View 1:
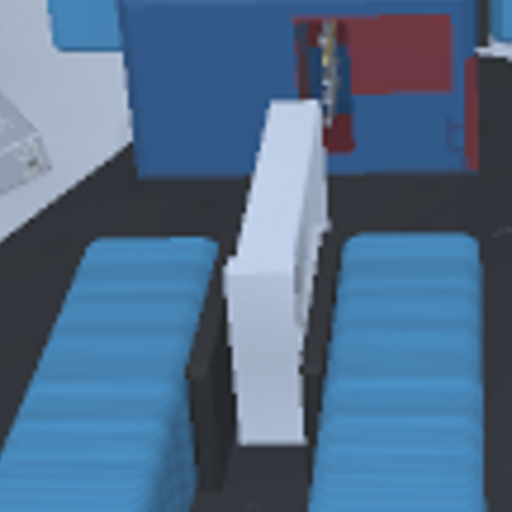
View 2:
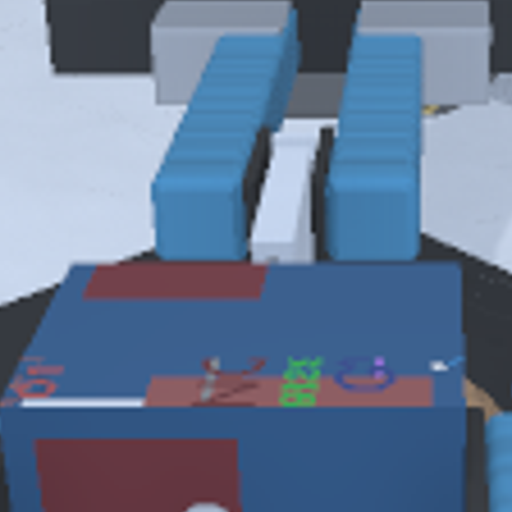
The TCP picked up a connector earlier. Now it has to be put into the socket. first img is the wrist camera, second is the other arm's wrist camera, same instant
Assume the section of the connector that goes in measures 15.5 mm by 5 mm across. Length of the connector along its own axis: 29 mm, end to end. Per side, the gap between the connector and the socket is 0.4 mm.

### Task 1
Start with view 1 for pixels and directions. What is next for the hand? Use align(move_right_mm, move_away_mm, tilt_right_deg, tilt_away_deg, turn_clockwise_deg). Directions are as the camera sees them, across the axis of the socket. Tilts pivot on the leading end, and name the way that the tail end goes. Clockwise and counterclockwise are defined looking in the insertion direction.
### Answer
align(1.1, -1.5, 0, 0, 0)
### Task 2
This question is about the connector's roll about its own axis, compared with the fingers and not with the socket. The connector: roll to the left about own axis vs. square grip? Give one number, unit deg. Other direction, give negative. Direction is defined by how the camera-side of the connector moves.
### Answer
0
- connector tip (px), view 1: [300, 167]
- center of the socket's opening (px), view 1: [325, 88]
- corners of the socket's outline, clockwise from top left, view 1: [293, 22], [347, 21], [355, 153], [303, 154]
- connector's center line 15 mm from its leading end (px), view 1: [284, 256]
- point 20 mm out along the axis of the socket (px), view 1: [307, 189]
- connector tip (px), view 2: [274, 301]
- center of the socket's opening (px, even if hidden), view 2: [246, 357]
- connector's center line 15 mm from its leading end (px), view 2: [287, 241]
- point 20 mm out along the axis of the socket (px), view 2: [268, 266]
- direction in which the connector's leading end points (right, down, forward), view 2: [0.01, 0.38, -0.93]
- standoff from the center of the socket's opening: 14.0 mm
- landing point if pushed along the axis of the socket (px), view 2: [260, 368]
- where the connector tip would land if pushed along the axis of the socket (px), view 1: [313, 99]
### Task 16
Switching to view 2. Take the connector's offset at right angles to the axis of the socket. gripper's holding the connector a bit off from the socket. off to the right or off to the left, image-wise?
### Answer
to the right
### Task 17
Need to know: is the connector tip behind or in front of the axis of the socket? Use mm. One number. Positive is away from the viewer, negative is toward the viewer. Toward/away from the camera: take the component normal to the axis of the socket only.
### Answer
+0.9
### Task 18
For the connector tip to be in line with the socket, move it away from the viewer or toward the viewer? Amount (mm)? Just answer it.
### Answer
0.9 mm toward
